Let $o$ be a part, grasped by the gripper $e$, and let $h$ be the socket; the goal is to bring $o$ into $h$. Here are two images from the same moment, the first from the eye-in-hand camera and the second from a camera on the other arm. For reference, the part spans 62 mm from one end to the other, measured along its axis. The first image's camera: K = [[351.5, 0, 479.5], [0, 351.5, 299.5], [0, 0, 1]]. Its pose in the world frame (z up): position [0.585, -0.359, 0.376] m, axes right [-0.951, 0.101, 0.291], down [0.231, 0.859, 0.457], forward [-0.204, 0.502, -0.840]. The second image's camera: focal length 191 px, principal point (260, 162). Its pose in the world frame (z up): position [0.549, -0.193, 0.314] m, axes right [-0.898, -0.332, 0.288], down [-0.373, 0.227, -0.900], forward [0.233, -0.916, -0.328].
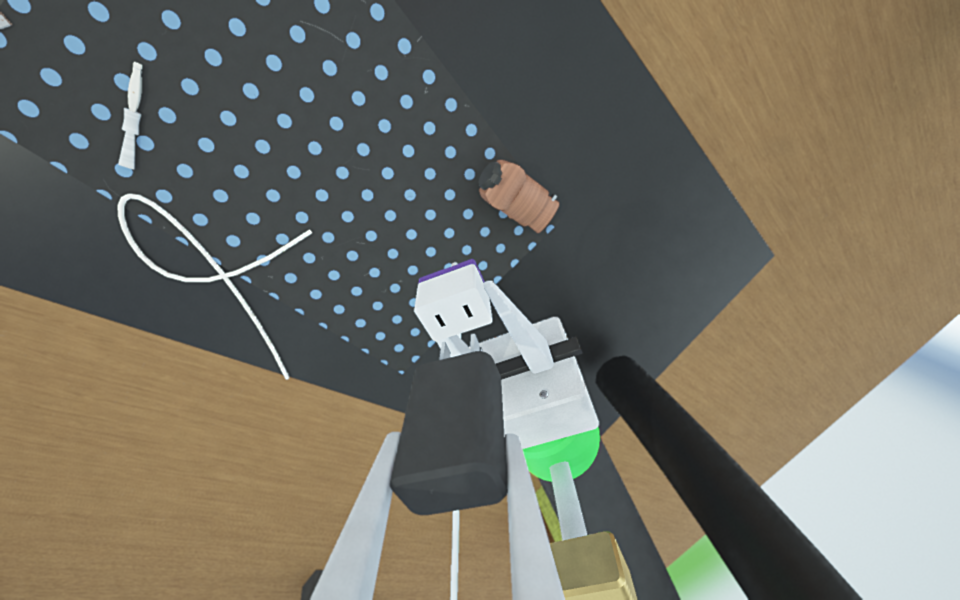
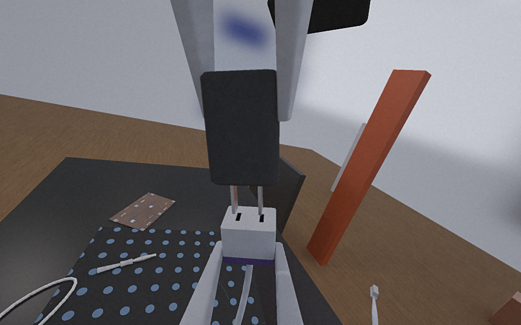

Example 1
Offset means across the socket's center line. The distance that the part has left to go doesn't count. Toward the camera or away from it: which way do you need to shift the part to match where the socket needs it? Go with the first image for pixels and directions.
Toward
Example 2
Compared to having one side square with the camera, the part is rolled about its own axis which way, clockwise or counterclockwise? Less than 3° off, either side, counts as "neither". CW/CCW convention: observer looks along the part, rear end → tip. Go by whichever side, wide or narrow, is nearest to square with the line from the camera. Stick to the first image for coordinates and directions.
Counterclockwise
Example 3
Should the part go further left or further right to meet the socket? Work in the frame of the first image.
left
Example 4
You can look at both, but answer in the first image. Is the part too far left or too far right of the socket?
right
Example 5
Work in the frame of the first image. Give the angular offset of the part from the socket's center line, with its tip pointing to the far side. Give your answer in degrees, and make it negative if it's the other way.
3
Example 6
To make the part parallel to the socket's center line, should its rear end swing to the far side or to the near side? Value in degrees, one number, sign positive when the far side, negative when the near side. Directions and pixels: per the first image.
3
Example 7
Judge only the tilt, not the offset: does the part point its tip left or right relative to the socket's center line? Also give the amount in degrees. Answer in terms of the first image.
4° right
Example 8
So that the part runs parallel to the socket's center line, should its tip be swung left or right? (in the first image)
Left
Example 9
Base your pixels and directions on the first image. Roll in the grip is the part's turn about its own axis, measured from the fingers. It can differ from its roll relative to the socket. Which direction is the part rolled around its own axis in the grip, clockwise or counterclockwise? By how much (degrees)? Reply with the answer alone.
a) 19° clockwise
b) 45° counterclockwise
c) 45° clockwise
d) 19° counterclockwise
d
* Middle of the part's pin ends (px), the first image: (460, 342)
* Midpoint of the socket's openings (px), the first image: (453, 315)
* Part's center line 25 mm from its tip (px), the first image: (457, 389)
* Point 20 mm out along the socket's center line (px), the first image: (453, 349)
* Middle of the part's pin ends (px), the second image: (247, 211)
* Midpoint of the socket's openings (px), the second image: (250, 217)
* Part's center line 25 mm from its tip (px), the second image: (245, 162)
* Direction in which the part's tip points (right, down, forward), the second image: [0.02, 0.96, 0.29]
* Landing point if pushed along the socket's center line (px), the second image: (248, 226)
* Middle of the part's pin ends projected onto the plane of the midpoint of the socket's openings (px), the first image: (460, 328)
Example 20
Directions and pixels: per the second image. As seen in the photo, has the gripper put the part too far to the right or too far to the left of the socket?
It has put it too far to the left.
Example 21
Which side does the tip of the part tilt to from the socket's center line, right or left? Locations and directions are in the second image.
Right
